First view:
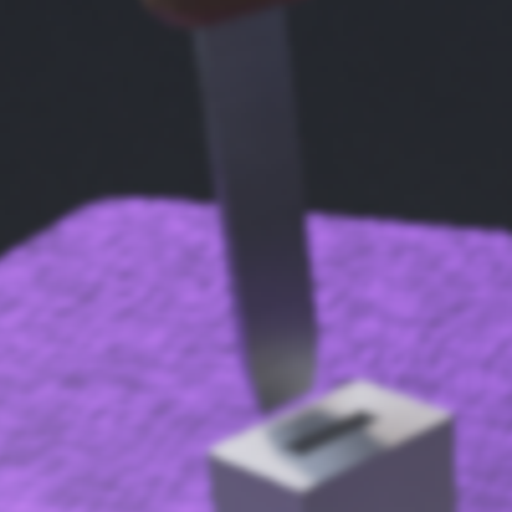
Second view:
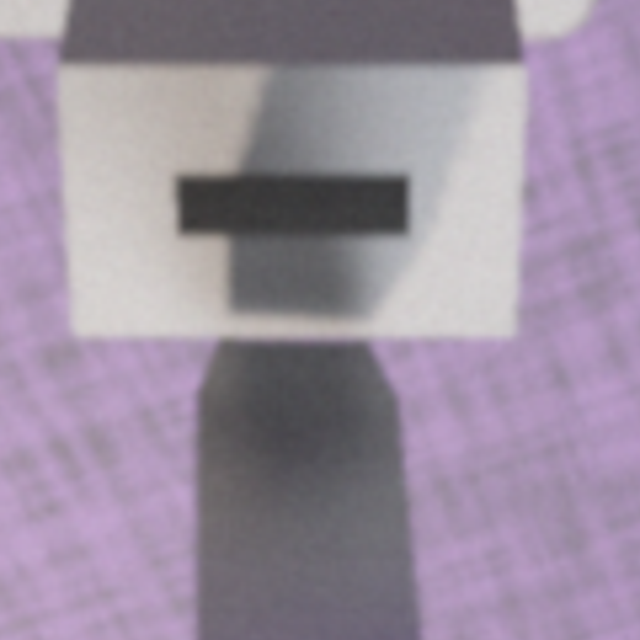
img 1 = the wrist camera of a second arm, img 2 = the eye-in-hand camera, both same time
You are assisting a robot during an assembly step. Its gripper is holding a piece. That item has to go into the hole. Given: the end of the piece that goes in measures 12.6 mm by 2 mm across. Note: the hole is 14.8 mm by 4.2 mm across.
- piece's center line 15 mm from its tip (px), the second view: [299, 468]
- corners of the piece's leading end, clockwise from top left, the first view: [257, 414], [309, 389], [314, 391], [262, 415]
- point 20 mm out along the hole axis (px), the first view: [321, 288]
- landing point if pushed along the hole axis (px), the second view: [293, 331]
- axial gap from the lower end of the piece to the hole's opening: 1.8 mm

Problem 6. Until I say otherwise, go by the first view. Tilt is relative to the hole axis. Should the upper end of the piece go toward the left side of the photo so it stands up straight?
No

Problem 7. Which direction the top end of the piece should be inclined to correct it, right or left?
It should be inclined to the right.
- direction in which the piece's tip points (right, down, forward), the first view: [0.05, 0.85, 0.52]
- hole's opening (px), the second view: [293, 205]
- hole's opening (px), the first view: [332, 432]
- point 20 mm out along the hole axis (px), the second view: [291, 360]
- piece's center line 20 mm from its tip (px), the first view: [268, 260]
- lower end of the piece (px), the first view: [286, 402]
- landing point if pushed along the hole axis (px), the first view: [287, 415]
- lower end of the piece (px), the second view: [293, 345]

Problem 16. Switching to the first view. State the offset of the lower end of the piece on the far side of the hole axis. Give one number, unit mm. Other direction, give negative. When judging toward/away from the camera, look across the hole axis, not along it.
+6.4

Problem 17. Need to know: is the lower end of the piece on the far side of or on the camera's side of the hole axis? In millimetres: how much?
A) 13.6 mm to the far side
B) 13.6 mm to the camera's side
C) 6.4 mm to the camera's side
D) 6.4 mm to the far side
D
